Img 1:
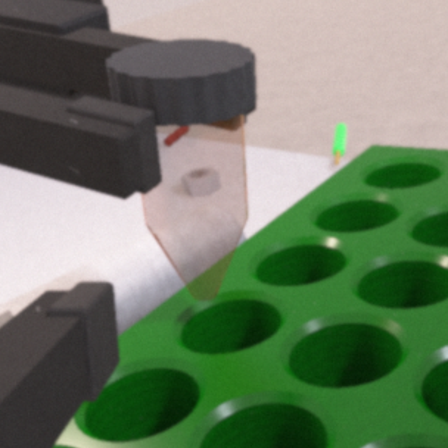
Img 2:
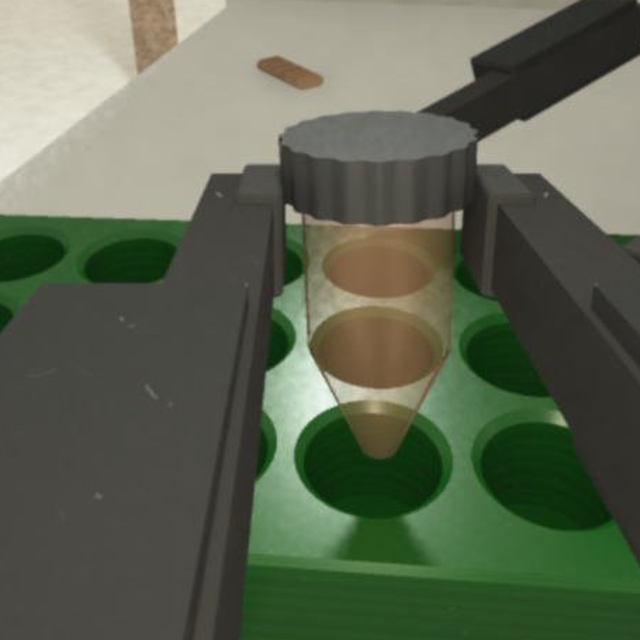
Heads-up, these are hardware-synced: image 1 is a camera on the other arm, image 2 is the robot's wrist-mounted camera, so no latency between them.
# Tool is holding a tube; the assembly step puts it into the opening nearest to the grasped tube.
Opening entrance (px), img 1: (229, 319)
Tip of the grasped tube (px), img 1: (204, 294)
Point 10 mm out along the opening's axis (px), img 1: (222, 288)
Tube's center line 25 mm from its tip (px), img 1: (196, 210)
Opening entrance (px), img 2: (372, 454)
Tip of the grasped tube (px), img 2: (379, 447)
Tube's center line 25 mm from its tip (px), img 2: (378, 333)
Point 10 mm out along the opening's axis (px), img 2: (374, 417)
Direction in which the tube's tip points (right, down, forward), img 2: [0.04, 0.93, 0.36]
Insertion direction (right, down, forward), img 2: [0.02, 0.87, 0.48]
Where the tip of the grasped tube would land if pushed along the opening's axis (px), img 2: (378, 476)
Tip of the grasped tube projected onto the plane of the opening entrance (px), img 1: (210, 318)

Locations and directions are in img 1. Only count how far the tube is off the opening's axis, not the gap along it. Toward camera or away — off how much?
3 mm away from the camera.

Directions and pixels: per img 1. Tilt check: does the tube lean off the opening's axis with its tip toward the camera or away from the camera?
Away

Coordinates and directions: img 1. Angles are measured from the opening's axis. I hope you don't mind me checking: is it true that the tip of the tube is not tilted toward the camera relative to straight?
Yes

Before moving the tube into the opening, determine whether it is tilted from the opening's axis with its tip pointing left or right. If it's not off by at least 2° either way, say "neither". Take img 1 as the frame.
Left

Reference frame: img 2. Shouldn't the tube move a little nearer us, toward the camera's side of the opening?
No

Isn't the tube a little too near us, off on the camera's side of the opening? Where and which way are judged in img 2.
Yes

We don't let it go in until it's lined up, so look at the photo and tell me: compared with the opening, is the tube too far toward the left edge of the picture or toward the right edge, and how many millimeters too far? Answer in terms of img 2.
Toward the right edge, 1 mm
